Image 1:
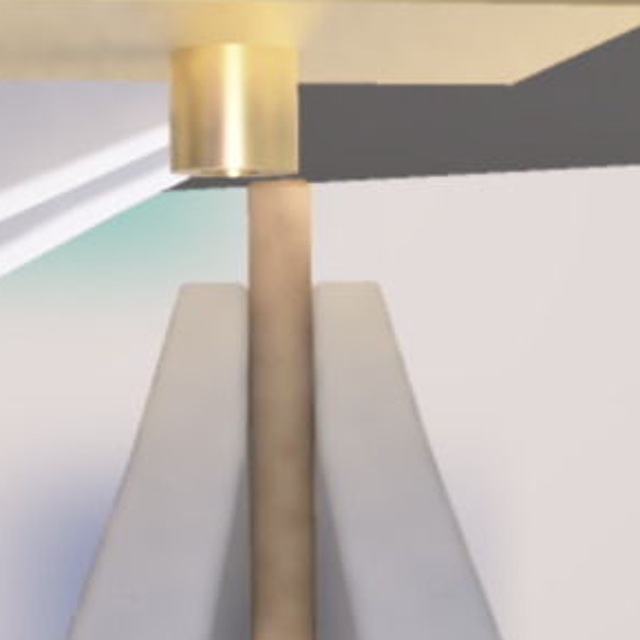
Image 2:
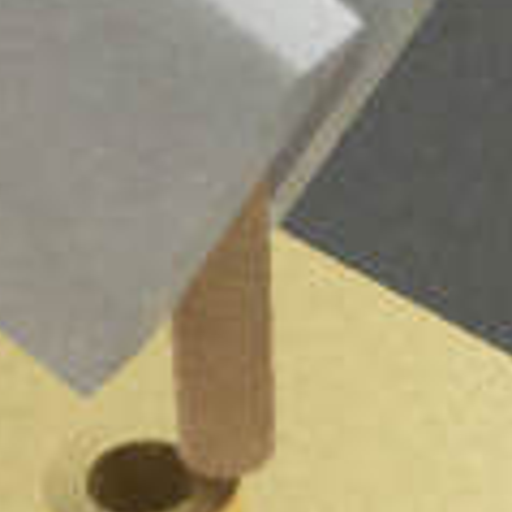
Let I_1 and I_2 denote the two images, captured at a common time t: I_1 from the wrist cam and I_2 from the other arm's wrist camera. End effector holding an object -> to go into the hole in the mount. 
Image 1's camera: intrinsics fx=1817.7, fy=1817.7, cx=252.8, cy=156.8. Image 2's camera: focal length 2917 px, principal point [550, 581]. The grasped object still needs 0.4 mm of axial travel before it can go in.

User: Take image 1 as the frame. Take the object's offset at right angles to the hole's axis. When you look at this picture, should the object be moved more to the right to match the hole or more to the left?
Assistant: left
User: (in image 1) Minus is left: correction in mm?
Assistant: -3.1 mm
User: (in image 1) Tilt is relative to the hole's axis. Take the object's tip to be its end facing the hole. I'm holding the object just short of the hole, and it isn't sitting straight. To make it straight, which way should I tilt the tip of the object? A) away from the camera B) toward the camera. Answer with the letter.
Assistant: A
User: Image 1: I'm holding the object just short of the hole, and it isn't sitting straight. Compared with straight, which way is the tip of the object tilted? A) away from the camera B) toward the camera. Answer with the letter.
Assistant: B
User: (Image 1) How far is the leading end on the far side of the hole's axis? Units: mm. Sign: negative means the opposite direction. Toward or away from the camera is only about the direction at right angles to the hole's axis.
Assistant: 2.4
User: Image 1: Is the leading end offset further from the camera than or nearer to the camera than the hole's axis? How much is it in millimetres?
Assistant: 2.4 mm further
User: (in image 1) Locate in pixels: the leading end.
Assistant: [279, 180]
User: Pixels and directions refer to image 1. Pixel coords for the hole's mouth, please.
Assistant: [233, 172]
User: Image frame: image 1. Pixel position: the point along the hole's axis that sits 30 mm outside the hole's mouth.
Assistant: [236, 629]
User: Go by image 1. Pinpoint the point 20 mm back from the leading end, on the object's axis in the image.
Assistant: [281, 475]
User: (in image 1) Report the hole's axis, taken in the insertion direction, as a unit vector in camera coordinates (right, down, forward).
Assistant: [-0.01, -1.00, 0.08]
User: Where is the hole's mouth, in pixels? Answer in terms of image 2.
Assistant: [142, 477]
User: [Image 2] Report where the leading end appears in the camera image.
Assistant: [227, 450]
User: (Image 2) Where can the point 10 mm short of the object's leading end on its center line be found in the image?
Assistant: [219, 275]
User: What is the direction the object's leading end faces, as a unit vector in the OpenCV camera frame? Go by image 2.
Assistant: [-0.04, 0.69, 0.73]
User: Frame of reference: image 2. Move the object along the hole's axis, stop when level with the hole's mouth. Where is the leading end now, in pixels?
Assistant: [228, 457]
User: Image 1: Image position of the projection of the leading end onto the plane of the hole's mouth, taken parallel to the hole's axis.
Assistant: [278, 174]
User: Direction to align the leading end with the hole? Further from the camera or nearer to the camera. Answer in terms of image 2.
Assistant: Nearer
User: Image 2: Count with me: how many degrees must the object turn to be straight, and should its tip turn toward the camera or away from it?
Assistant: 2 degrees, toward the camera.
